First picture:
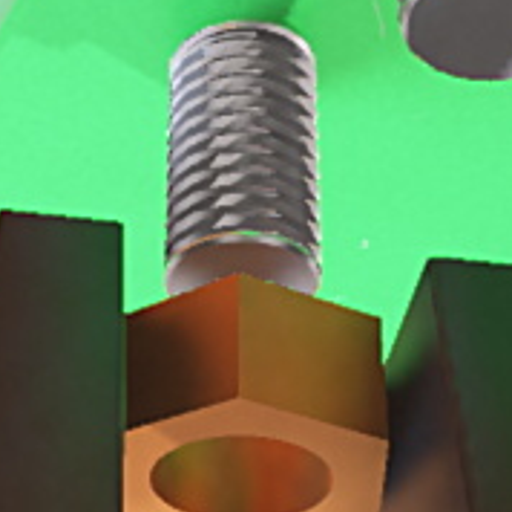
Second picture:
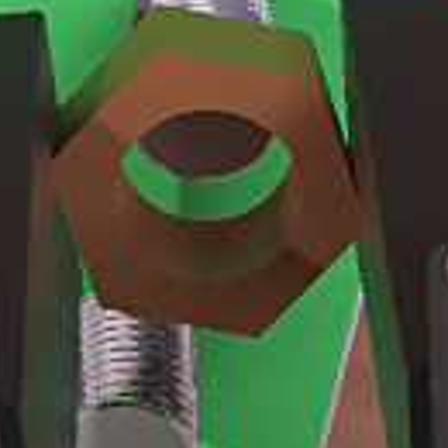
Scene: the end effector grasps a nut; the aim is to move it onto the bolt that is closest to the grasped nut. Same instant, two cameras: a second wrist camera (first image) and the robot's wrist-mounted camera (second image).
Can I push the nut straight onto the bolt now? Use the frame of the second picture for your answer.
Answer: Yes. It's lined up and straight, so push it straight on.
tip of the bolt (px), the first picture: [241, 284]
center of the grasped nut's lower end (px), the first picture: [240, 358]
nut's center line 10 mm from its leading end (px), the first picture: [240, 478]
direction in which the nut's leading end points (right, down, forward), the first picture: [0.12, -0.85, 0.51]
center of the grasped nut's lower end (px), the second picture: [205, 140]
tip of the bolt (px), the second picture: [204, 111]
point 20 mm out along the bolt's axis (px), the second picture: [210, 222]
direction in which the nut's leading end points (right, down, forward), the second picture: [0.02, -0.28, 0.96]
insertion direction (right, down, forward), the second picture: [0.02, -0.28, 0.96]
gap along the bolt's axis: 6.4 mm
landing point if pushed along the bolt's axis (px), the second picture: [204, 108]
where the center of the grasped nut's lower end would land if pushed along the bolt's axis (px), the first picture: [240, 287]
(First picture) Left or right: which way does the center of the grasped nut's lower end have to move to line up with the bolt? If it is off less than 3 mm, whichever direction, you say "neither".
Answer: neither
